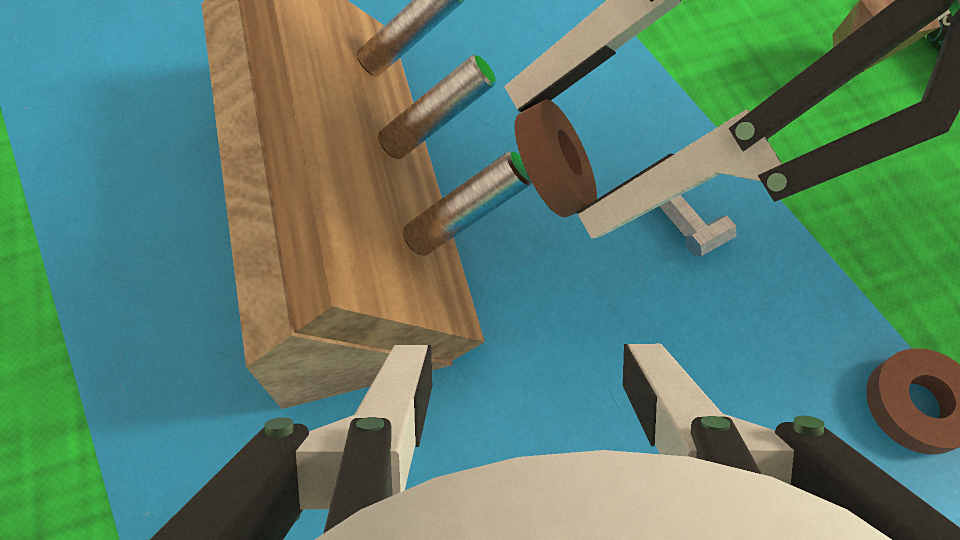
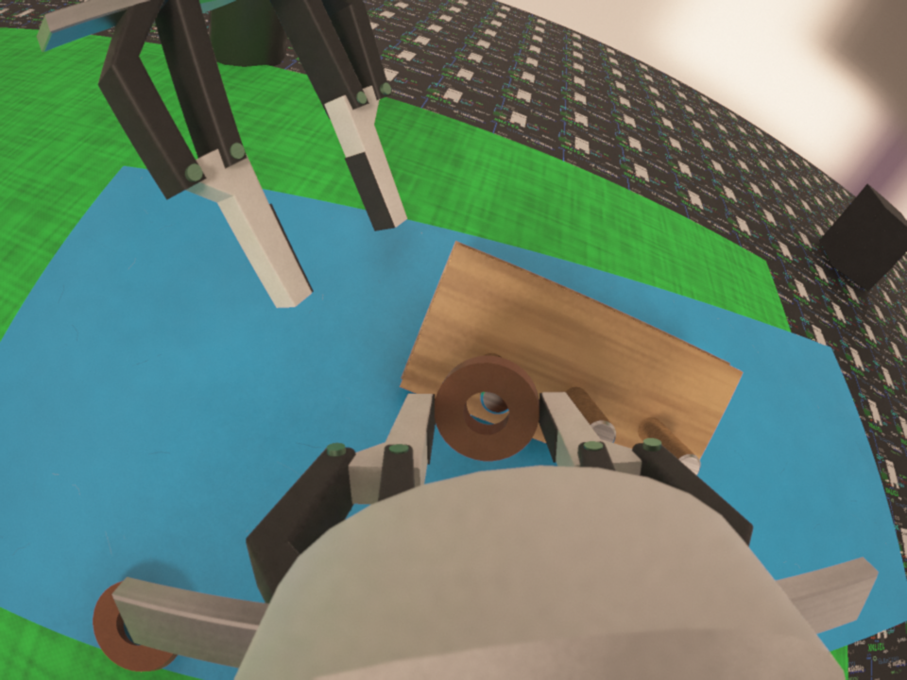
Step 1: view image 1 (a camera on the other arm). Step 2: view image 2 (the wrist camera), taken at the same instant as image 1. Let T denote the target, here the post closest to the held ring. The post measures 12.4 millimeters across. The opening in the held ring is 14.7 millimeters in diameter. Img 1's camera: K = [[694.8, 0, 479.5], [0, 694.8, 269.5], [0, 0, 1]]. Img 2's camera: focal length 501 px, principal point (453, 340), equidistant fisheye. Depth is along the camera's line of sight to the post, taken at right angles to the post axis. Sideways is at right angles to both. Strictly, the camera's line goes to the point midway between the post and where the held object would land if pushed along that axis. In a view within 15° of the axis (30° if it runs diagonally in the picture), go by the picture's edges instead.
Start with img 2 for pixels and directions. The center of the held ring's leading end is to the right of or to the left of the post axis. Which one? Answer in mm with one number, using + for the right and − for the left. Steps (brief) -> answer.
Leading end at (488, 404), post at (498, 398)
Gap along the axis ≈ 6.2 mm
Pushed straight on, it lands at (487, 398)
Its miss has a component of 10.4 px to the left
Scale that way ≈ 2.9 px/mm
Offset = 10.4 / 2.9 = 3.6 mm
Answer: -3.6
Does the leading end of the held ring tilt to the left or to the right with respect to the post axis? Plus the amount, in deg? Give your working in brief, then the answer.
Leading end at (488, 404)
10 mm back along its center line: (485, 415)
If it were straight, that would be at (490, 414)
The difference has a component of 4.7 px to the left
At about 3.19 px/mm, that's 4.7 / 3.19 = 1.5 mm
Its tail end leans asin(1.5 / 10) = 9° that way, so its leading end points to the right
Answer: 9° right
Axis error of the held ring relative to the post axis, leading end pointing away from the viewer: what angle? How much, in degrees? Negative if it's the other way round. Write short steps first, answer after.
Leading end at (488, 404)
10 mm back along its center line: (485, 415)
If it were straight, that would be at (490, 414)
The difference has a component of 0.3 px away from the viewer
At about 2.99 px/mm, that's 0.3 / 2.99 = 0.1 mm
Its tail end leans asin(0.1 / 10) = 1° that way, so its leading end points toward the viewer
Answer: -1
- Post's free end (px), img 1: (521, 166)
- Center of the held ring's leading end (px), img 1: (543, 165)
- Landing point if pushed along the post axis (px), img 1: (527, 176)
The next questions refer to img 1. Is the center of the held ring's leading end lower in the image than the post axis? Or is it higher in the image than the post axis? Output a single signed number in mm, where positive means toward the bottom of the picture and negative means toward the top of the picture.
3.6
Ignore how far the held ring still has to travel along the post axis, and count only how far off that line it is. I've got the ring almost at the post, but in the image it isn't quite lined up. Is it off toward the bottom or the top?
bottom
